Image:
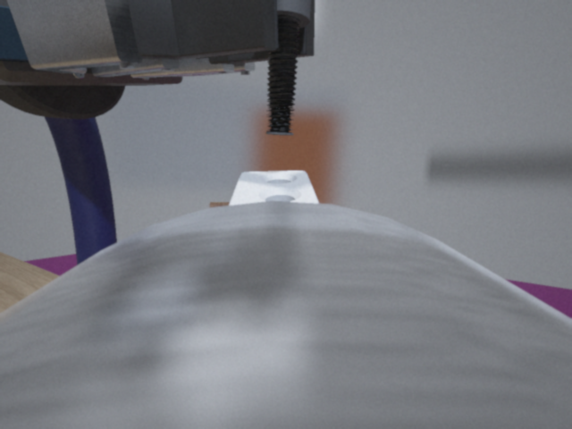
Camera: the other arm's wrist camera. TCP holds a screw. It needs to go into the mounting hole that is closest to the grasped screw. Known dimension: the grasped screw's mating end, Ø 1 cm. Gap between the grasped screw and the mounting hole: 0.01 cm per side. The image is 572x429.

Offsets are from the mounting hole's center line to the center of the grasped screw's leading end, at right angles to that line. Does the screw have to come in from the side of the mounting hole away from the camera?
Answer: No
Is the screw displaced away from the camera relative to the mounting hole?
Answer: No
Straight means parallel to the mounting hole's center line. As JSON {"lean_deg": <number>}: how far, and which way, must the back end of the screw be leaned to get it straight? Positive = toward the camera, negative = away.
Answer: {"lean_deg": 6}
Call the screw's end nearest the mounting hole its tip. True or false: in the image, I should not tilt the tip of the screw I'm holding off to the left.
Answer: True
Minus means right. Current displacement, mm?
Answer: -0.7 mm
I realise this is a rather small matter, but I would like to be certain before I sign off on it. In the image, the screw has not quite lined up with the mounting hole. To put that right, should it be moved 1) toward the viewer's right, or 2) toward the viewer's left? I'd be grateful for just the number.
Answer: 2
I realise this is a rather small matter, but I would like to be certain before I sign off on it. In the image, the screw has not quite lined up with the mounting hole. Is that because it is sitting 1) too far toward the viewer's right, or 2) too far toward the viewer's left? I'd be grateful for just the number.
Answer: 1
